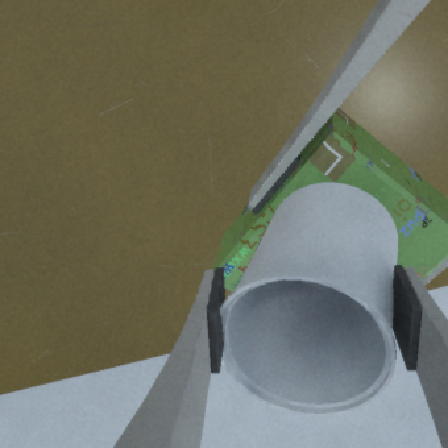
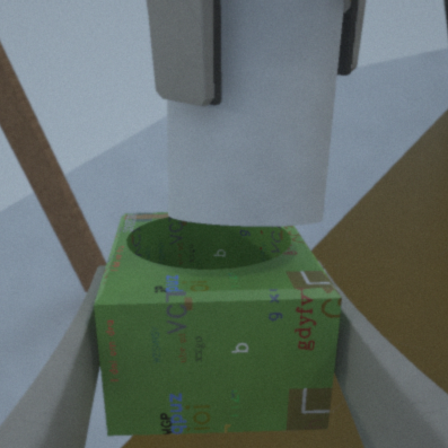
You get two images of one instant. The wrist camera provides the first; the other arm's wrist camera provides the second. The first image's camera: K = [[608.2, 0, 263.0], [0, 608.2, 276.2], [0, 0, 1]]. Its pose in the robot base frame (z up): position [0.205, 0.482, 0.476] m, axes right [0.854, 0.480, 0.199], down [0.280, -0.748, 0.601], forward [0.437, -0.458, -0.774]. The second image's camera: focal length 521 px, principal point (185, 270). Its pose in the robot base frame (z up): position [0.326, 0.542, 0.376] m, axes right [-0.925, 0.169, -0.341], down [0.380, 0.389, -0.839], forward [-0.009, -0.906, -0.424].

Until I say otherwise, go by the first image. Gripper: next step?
Tilt the gripped component's rear end 9° right and 7° toward the camera, pivoting on its leading end. Shift the gripped component 3.2 mm left and 17.3 mm away from the camera. Then slide it straight in.
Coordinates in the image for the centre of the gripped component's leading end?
(332, 240)
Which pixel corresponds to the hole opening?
(323, 271)
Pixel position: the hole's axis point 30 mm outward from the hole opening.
(322, 318)
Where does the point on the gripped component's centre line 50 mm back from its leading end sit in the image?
(303, 344)
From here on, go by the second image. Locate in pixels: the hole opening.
(208, 237)
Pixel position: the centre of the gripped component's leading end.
(244, 216)
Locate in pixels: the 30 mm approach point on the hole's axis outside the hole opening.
(207, 136)
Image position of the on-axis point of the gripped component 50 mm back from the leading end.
(252, 13)
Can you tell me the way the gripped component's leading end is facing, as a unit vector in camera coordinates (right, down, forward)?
[-0.02, 0.98, 0.22]
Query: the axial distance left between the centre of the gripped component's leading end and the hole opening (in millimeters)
11.2 mm
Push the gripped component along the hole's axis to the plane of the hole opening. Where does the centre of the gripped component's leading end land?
(243, 254)
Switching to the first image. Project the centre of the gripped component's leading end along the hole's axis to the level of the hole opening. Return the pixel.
(332, 226)
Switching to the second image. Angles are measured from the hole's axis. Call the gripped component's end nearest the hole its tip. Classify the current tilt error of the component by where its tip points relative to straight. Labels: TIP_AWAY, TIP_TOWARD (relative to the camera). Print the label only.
TIP_TOWARD
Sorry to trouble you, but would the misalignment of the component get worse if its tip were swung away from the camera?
No
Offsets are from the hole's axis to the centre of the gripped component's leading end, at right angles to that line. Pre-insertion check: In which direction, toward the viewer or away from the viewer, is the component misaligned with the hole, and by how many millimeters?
Toward the viewer, 14.3 mm
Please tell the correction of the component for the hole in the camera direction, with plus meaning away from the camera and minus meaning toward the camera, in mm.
+14.3 mm
